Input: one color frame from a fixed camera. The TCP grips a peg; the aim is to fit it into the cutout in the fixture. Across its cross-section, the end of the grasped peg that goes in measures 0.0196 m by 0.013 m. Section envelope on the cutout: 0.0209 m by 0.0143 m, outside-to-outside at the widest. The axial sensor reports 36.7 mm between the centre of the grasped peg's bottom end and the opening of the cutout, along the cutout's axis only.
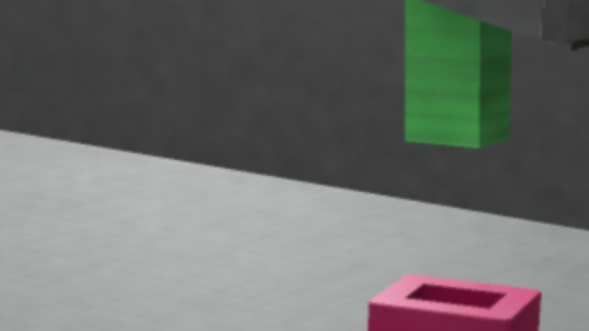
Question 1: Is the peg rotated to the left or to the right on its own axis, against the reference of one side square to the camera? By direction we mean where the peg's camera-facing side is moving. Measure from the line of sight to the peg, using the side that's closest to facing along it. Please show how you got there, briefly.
Across its tip, its midline runs from (421, 136) to (494, 143)
Square to the camera, that would run from (414, 140) to (501, 139)
So it's rolled about 33° to the left
Answer: Left

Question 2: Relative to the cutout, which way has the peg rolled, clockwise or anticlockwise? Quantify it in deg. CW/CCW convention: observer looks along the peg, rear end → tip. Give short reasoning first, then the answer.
Across its tip, its midline runs from (421, 136) to (494, 143)
Matched to the cutout, that would run from (416, 138) to (499, 141)
So it's rolled about 15° clockwise
Answer: Clockwise, 15°

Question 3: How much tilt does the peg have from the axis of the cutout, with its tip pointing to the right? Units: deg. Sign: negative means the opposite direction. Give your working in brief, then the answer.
Tip at (457, 140)
20 mm back along its center line: (458, 50)
If it were straight, that would be at (461, 50)
The difference has a component of 3.6 px to the left
At about 4.52 px/mm, that's 3.6 / 4.52 = 0.8 mm
Its rear end leans asin(0.8 / 20) = 2° that way, so its tip points to the right
Answer: 2
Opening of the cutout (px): (455, 295)
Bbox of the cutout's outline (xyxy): [403, 283, 507, 309]
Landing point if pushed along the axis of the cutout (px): (450, 295)
